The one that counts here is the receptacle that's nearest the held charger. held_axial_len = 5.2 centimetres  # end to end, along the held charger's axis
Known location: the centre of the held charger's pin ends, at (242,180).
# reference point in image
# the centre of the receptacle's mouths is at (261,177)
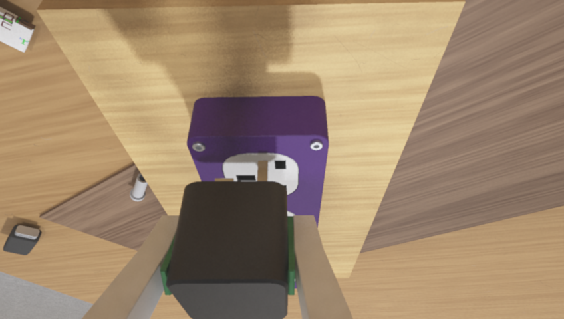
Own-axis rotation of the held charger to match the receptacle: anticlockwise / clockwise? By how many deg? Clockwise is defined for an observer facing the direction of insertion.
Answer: 1° anticlockwise
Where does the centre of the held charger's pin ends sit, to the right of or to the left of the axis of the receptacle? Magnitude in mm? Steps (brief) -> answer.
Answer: Leading end at (242,180), receptacle at (261,177)
Gap along the axis ≈ 11.4 mm
Pushed straight in, it lands at (244,158)
Its miss has a component of 18.4 px to the left
Scale that way ≈ 2.14 px/mm
Offset = 18.4 / 2.14 = 8.6 mm
So: 8.6 mm left
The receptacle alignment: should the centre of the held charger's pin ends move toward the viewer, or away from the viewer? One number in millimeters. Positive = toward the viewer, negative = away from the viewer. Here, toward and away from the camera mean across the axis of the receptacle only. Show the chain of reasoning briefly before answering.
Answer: Leading end at (242,180), receptacle at (261,177)
Gap along the axis ≈ 11.4 mm
Pushed straight in, it lands at (244,158)
Its miss has a component of 18.5 px toward the viewer
Scale that way ≈ 1.17 px/mm
Offset = 18.5 / 1.17 = 15.8 mm
So: -15.8
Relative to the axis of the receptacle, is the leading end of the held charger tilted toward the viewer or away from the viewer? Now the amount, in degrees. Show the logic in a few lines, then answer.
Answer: If it were straight, the held charger would be seen about 59° from end-on
It's seen about 56° from end-on
Its rear end leans 59 - 56 = 3° toward the viewer, so its leading end points away from the viewer
So: 3° away
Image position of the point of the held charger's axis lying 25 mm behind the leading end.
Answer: (238,232)
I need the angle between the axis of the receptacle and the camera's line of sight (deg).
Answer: 58
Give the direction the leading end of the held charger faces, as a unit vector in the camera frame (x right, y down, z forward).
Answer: [-0.01, -0.79, 0.61]
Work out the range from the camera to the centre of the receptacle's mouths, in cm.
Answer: 17.7 cm
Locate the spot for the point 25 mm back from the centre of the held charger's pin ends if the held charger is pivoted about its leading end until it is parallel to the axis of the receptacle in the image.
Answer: (238,234)
